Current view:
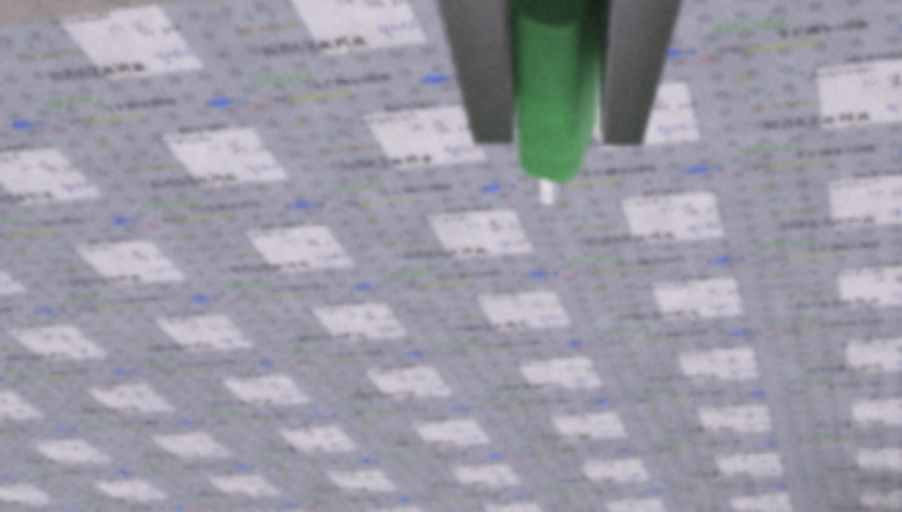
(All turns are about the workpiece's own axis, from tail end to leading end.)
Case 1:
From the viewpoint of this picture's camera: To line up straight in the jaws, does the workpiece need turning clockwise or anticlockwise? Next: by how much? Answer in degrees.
17 degrees anticlockwise
